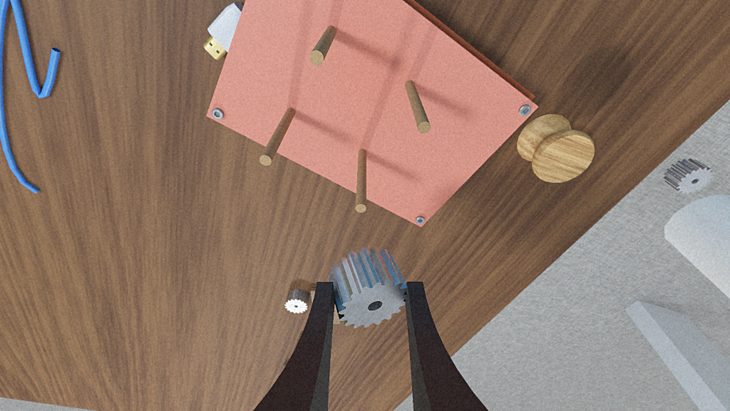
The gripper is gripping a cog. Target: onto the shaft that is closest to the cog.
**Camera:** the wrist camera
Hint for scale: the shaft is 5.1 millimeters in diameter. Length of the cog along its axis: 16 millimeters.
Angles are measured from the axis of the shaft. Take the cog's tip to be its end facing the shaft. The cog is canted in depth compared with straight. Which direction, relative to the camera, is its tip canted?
Toward the camera
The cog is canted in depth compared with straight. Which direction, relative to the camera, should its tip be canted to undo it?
Away from the camera
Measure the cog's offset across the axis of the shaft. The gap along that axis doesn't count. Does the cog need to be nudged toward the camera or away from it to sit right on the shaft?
Toward it
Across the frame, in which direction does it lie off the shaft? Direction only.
right
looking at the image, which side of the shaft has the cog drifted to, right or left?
right
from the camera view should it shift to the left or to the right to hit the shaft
to the left
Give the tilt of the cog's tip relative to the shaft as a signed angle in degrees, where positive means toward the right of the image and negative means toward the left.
-18°
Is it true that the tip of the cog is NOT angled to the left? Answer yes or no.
no
